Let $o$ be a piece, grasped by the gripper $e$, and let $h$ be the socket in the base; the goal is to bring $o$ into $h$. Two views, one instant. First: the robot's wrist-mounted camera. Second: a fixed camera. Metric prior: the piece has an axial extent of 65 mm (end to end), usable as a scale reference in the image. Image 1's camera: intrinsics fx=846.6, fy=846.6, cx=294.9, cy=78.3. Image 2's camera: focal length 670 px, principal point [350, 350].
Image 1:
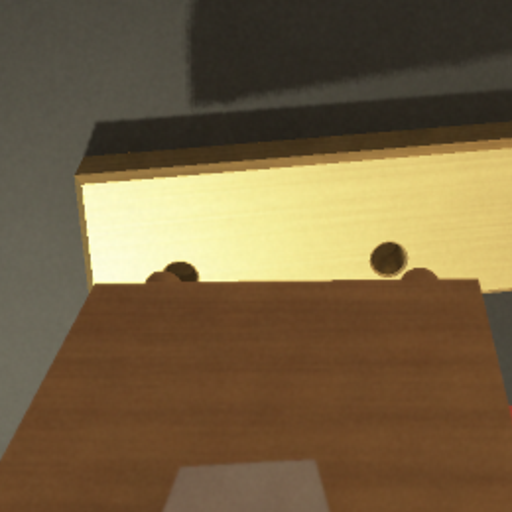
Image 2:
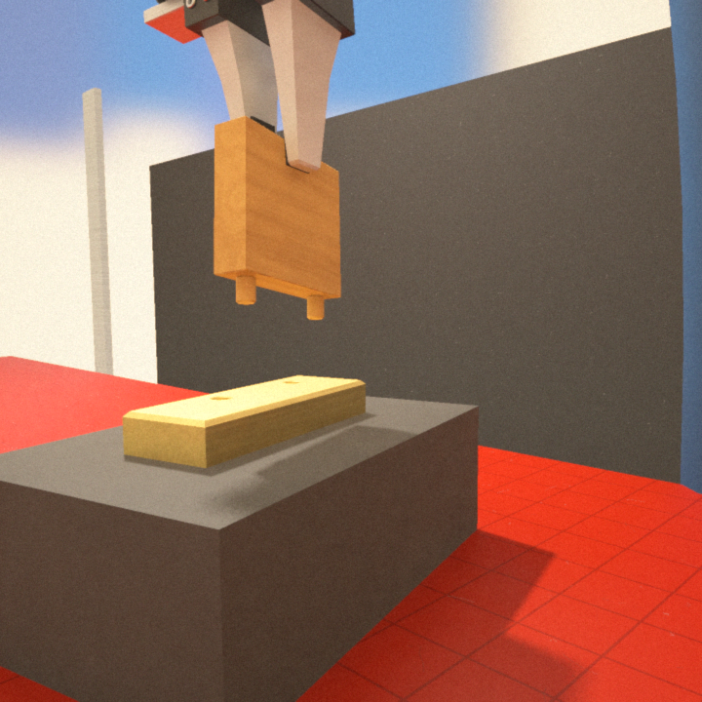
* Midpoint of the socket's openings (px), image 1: [285, 269]
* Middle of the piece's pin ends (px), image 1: [290, 284]
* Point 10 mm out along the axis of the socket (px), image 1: [289, 290]
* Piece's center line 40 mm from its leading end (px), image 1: [267, 449]
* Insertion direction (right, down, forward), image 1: [-0.09, -0.21, 0.97]
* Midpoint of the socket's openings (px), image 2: [259, 389]
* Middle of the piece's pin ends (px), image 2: [283, 311]
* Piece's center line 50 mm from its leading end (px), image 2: [282, 186]
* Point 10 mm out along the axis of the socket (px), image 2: [259, 364]
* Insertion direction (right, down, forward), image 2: [0.01, 1.00, 0.10]
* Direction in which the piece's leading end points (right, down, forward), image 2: [0.02, 0.99, -0.10]
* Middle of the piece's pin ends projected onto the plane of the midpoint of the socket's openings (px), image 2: [284, 391]
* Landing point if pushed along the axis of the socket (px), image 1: [278, 218]

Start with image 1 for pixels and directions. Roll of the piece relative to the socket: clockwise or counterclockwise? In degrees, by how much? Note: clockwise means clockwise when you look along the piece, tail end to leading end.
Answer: 0 deg

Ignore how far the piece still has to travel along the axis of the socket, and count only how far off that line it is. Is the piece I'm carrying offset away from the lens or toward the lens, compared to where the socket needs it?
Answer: It's offset toward the lens.

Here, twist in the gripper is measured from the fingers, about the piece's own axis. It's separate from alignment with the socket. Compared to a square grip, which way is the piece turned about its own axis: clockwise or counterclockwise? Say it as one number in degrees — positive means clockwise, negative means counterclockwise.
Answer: 0

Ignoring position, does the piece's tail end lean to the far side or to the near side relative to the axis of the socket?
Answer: Far side

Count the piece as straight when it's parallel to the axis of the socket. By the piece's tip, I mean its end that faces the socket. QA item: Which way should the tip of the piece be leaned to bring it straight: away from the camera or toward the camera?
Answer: The tip should be leaned 5° away from the camera.

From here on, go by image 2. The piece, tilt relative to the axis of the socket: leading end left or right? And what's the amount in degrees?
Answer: Left, 1 deg

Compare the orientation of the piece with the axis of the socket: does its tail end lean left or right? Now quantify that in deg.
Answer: Right, 1 deg
